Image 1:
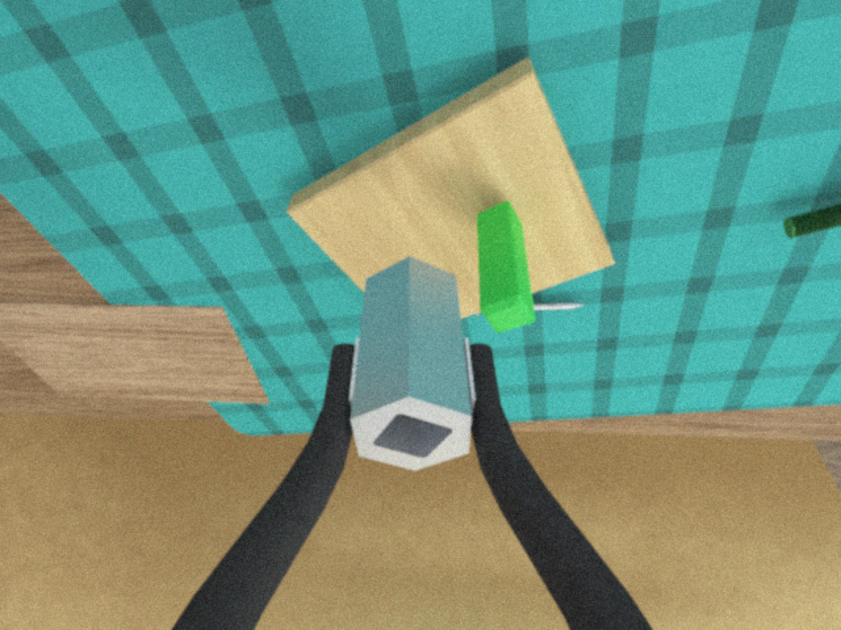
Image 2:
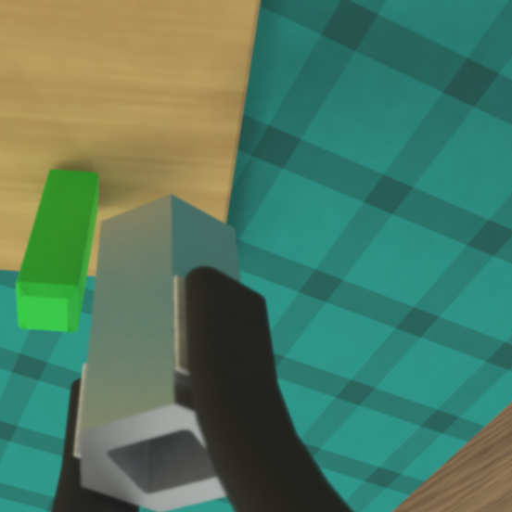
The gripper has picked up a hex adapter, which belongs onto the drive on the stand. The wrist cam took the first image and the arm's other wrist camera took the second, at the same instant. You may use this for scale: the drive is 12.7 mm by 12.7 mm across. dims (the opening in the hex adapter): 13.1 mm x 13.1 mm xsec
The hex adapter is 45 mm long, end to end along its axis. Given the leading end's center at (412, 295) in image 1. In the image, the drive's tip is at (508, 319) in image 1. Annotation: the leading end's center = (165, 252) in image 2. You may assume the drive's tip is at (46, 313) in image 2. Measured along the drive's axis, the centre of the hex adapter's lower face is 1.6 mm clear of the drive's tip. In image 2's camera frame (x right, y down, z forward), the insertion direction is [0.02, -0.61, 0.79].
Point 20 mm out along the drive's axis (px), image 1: (513, 375)
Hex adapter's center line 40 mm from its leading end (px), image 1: (412, 416)
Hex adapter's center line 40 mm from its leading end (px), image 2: (166, 431)
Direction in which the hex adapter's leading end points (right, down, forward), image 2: [0.00, -0.69, 0.73]
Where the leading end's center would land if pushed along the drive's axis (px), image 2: (165, 247)
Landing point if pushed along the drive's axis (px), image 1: (412, 292)
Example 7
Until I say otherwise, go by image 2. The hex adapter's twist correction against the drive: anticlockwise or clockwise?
The twist correction is clockwise.
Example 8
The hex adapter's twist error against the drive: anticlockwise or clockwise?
The twist error is anticlockwise.
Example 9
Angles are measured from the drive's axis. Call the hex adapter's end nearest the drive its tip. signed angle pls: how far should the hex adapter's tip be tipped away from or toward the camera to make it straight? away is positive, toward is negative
+6°
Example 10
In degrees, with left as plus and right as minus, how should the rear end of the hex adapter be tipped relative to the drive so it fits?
+2°
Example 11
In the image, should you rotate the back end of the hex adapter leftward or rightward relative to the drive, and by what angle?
Leftward, 2°
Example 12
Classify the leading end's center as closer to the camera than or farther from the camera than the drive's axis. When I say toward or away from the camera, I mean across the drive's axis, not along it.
Closer
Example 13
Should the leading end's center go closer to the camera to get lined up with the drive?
No
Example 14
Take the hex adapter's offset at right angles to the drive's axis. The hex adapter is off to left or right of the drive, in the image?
Right
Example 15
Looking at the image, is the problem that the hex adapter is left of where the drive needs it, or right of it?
It's right of it.
